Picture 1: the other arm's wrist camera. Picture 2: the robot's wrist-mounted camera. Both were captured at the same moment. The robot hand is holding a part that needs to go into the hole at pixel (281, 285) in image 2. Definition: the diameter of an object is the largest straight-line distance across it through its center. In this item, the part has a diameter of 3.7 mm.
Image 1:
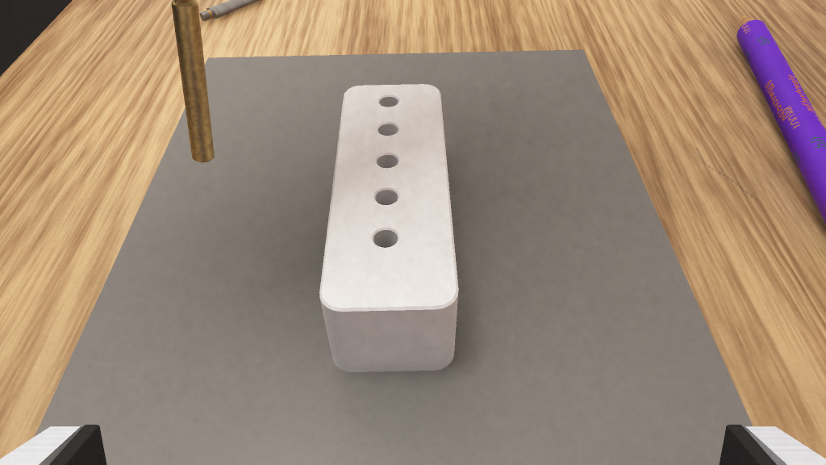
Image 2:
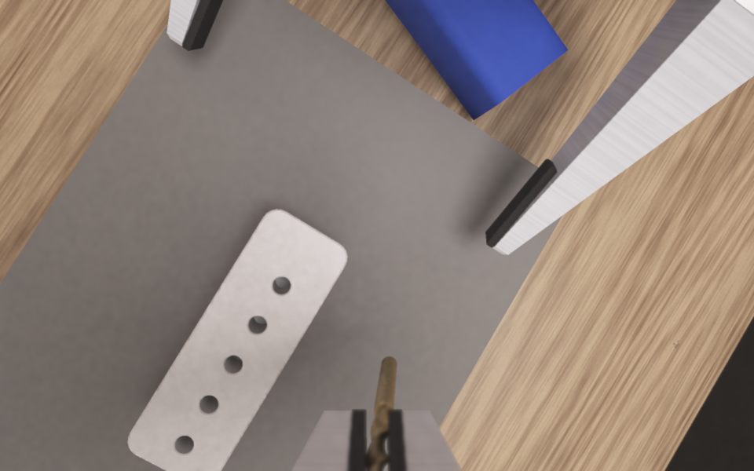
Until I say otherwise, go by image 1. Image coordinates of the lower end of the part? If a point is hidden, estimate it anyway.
x=203, y=158

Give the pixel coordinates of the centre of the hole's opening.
x=385, y=237

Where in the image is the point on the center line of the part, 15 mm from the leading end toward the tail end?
x=193, y=76

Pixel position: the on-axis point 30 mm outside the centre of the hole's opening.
x=376, y=110

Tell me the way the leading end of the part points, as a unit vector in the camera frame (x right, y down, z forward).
[-0.11, 0.80, 0.58]

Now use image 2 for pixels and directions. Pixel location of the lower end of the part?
x=389, y=363

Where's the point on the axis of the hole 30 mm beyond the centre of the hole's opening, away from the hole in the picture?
x=274, y=301

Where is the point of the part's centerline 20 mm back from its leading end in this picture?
x=385, y=397

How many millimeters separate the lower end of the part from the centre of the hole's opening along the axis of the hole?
20.6 mm

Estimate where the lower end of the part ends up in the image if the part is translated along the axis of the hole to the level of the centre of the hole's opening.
x=377, y=344

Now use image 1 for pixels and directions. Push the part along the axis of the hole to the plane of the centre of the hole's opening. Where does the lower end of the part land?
x=231, y=238

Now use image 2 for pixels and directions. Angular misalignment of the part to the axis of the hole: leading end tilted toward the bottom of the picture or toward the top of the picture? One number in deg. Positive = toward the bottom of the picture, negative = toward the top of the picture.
-5

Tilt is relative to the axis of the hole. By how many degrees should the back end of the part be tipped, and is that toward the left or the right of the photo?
11°, toward the right.

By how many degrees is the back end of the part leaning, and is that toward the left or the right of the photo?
11°, toward the left.

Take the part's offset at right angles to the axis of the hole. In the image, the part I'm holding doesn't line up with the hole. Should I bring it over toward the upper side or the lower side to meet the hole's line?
upper
